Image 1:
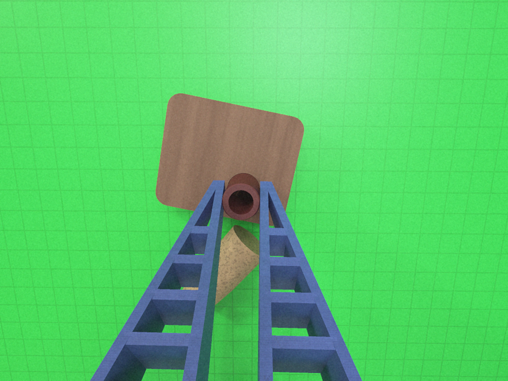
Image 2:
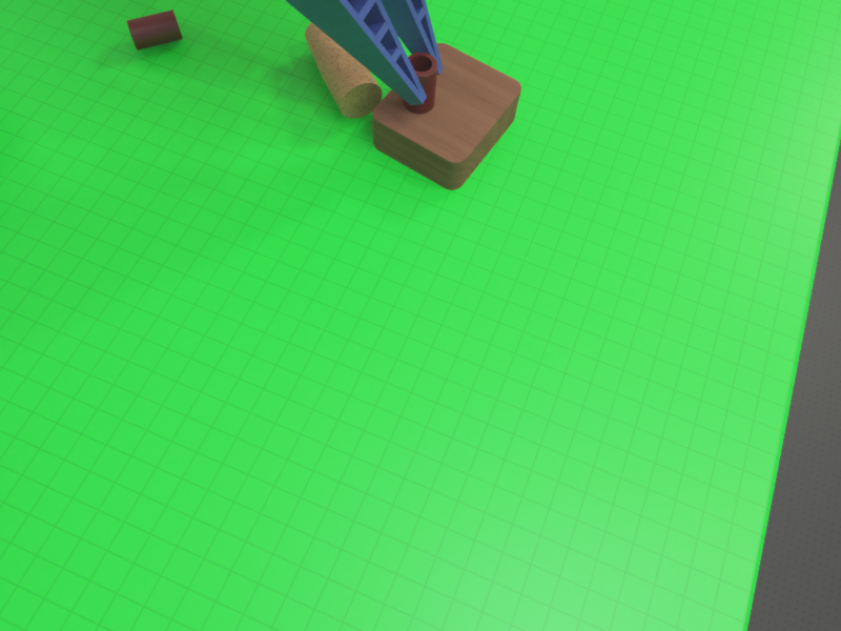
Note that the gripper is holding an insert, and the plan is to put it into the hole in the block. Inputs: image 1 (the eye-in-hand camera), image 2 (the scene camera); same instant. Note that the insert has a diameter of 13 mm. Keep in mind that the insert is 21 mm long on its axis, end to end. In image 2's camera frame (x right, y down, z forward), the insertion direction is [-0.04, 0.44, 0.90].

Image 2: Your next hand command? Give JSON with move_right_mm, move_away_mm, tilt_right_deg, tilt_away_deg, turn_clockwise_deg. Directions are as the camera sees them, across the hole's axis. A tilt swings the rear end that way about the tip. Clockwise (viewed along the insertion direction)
{"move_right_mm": 0.0, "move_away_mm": 0.1, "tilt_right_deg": 0, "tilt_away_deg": 0, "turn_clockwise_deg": 0}
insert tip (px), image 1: (243,189)
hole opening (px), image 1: (243,189)
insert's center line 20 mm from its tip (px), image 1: (241,201)
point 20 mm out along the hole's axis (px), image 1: (241,201)
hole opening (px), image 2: (418,101)
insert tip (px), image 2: (419,101)
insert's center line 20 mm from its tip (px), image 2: (421,65)
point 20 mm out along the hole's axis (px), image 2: (421,65)
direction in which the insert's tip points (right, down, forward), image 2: [-0.05, 0.44, 0.89]
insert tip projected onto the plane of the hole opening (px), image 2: (419,102)
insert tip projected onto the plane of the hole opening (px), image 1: (243,189)
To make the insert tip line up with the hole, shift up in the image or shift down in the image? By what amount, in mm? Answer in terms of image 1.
0.0 mm
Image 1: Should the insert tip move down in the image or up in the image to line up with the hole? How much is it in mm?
0.0 mm
